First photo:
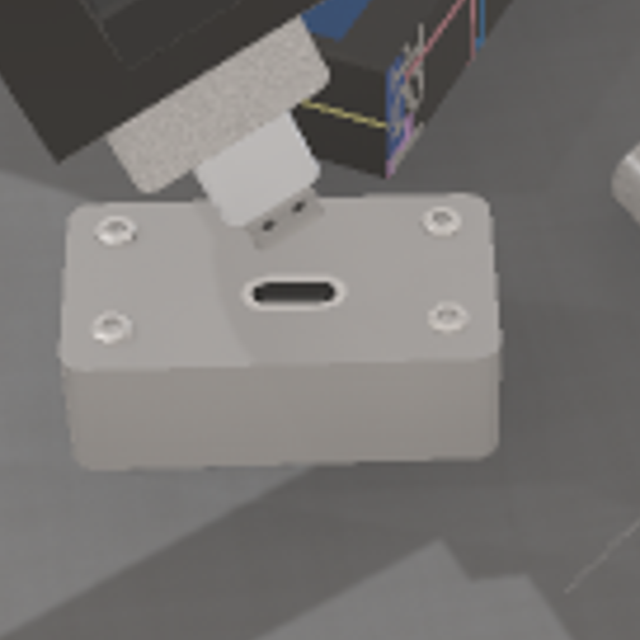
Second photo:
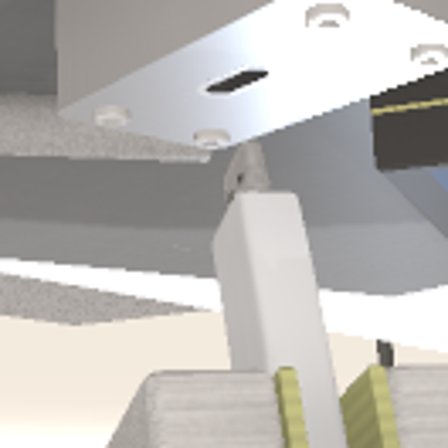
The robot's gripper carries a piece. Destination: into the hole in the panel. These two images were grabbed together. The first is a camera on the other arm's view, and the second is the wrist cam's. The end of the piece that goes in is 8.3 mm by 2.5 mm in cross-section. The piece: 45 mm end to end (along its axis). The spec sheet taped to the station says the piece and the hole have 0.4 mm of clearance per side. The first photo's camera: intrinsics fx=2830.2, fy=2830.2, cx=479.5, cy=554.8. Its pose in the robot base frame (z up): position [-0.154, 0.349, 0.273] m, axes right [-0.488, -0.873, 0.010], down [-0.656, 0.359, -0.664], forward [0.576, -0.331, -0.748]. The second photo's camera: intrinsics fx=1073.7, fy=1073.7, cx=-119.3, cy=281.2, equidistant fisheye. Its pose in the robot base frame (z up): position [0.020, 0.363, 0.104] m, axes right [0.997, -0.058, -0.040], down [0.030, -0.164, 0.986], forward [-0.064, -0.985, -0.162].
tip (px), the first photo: (290, 229)
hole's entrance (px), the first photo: (294, 293)
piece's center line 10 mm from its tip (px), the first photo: (255, 167)
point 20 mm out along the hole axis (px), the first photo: (286, 150)
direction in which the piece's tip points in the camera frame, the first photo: [0.31, 0.54, 0.78]
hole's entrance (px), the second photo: (237, 81)
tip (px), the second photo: (241, 162)
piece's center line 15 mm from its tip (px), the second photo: (266, 285)
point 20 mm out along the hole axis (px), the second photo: (244, 262)
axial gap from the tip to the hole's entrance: 9.2 mm
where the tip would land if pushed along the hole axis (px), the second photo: (237, 81)
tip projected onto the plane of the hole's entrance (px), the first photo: (293, 293)
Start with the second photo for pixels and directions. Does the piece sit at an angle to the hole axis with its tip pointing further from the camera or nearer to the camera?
further
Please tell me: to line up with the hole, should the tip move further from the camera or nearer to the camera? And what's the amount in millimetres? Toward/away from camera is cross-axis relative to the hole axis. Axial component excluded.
further, 0.1 mm
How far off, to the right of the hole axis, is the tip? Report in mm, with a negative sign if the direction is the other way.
0.0
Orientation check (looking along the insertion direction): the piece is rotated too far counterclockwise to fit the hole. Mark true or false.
True
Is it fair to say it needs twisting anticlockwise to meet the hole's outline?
No
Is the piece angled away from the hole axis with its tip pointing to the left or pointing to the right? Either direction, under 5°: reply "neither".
left
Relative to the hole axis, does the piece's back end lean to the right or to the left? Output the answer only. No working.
right
